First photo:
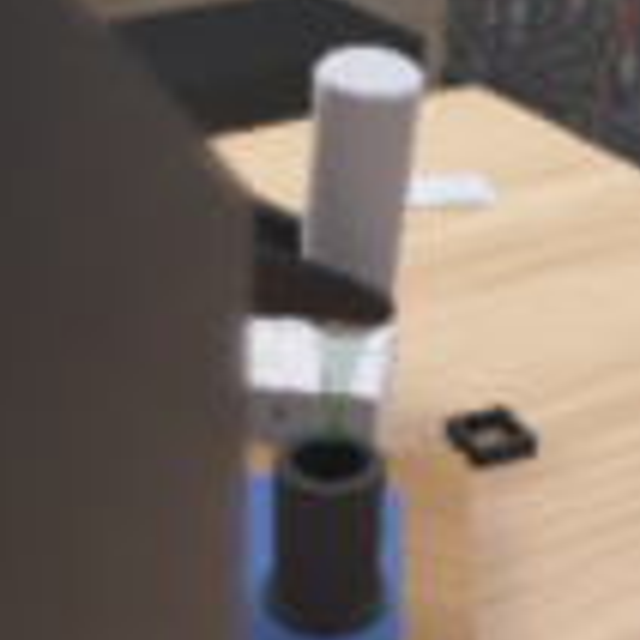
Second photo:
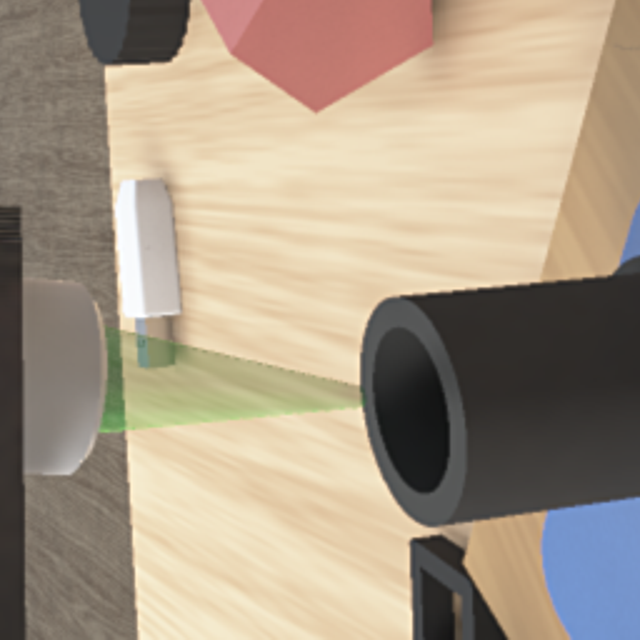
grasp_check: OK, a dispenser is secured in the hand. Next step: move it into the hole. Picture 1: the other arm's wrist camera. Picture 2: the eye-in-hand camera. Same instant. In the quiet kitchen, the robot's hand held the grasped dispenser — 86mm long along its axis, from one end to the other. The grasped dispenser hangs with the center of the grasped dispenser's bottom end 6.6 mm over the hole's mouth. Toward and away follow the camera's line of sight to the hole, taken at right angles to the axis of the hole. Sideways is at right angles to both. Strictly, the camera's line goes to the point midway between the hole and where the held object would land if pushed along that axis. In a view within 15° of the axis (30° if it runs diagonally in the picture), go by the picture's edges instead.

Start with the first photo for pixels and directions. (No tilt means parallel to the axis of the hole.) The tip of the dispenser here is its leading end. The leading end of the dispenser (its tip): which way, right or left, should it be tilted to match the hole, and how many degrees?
Right, 3°

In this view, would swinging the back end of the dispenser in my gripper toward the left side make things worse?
No

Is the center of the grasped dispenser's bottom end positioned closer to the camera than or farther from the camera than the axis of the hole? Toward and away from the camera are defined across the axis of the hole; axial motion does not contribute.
Closer

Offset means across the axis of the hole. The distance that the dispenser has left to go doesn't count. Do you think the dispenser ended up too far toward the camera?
Yes

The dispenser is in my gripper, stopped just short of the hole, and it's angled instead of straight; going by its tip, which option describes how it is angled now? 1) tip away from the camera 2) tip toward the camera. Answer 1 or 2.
1

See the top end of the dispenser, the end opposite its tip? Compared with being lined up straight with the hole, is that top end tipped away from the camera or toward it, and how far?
Toward the camera, 9 degrees.
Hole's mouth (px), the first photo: [329, 459]
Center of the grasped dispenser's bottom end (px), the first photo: [330, 439]
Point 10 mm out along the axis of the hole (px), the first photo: [331, 419]
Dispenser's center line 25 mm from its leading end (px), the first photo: [340, 345]
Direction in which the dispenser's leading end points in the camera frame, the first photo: [-0.09, 0.73, 0.68]
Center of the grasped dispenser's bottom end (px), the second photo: [360, 396]
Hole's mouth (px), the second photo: [409, 409]
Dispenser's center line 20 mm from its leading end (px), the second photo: [195, 385]
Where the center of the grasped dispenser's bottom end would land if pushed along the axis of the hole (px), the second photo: [413, 390]
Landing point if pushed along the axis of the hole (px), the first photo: [329, 466]

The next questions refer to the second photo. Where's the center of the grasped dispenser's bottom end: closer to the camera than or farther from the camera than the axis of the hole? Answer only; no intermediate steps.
Closer

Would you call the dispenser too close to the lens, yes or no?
Yes

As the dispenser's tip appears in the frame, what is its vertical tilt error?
Tip tilted down

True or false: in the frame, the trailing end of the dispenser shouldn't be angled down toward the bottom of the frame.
False
